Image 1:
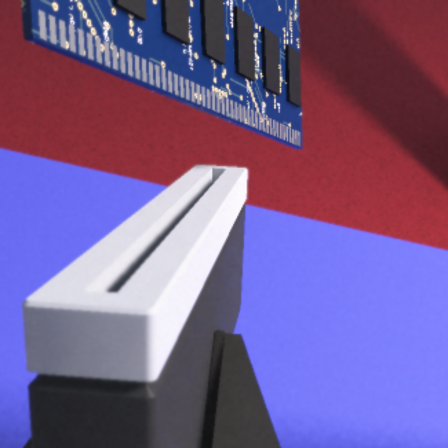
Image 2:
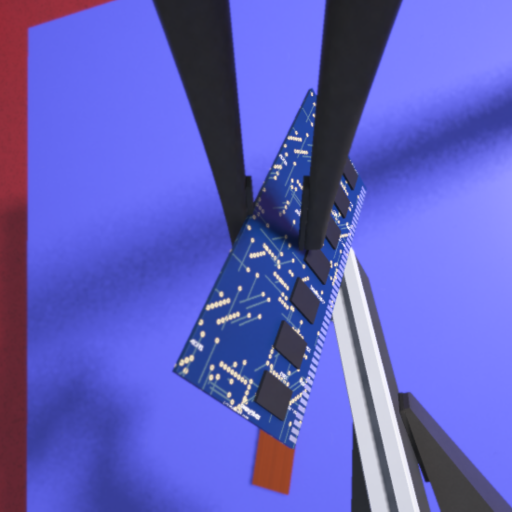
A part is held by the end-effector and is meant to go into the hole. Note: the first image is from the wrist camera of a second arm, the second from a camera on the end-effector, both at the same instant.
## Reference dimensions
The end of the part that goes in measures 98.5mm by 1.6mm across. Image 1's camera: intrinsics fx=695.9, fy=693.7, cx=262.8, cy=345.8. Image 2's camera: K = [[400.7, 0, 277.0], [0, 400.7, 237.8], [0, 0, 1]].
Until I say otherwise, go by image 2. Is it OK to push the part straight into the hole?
No. Swing the part's tail end 7.8 deg right and 14.0 deg toward the bottom of the picture, pivoting on its leading end. Roll it 21.2 deg counterclockwise, as seen from its tail end. Move the part 0.0038 m right and 0.0290 m toward the bottom of the picture. Then guide it straight in.
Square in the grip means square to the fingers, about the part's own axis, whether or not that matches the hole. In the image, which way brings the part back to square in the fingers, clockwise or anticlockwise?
anticlockwise
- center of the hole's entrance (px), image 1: (184, 204)
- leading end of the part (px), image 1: (208, 112)
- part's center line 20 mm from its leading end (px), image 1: (204, 5)
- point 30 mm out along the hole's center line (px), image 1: (188, 1)
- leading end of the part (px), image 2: (336, 293)
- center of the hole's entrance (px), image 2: (365, 389)
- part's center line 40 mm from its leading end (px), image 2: (275, 214)
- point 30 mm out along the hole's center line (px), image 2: (339, 371)
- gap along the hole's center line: 0.0131 m
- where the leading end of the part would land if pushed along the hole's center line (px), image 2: (346, 306)
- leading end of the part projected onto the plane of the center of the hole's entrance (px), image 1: (206, 180)
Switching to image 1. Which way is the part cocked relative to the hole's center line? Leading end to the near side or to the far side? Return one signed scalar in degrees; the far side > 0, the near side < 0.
-15.6
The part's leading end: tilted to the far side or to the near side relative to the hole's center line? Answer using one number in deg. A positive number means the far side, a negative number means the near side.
-15.6
